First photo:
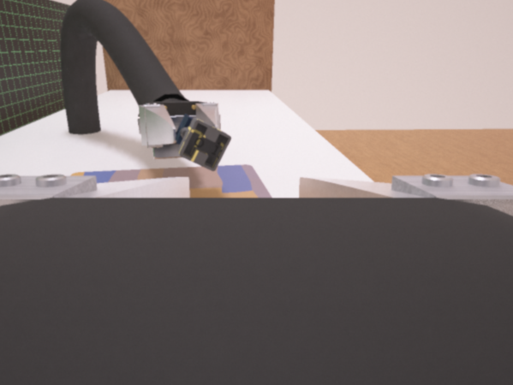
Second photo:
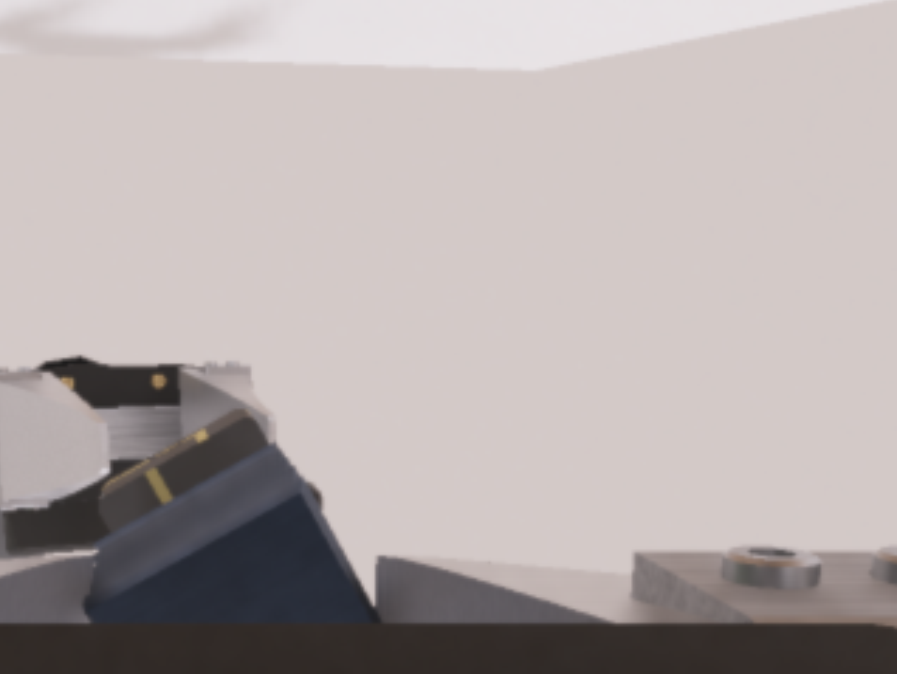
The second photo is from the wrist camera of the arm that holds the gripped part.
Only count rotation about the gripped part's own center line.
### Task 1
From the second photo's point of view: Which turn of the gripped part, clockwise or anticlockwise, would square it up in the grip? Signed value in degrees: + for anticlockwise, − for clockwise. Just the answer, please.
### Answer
-29
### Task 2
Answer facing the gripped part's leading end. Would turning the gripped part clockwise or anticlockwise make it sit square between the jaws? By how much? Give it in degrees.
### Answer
29° anticlockwise
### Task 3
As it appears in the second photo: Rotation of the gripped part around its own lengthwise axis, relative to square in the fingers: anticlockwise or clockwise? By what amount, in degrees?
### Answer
29° anticlockwise
